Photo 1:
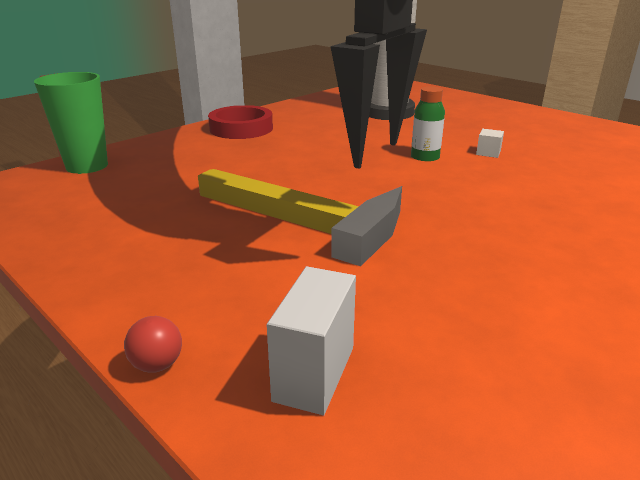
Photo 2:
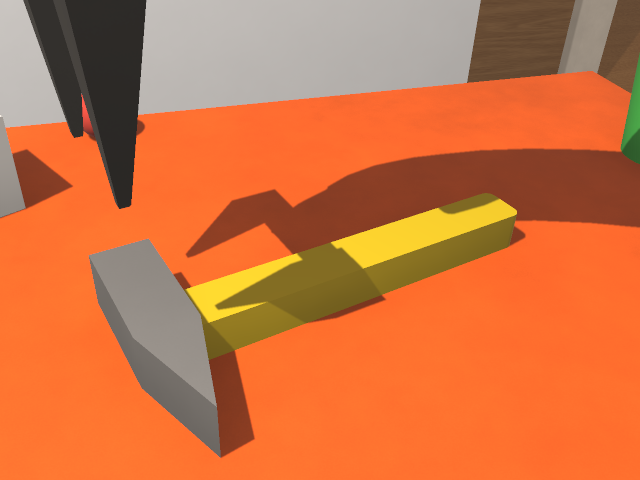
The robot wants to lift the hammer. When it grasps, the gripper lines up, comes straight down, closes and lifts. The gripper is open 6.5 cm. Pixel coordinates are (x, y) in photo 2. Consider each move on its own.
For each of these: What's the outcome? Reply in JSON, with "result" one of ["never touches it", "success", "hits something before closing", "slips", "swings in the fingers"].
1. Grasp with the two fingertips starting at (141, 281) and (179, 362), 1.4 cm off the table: {"result": "hits something before closing"}
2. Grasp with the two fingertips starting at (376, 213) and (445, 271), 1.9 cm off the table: {"result": "swings in the fingers"}
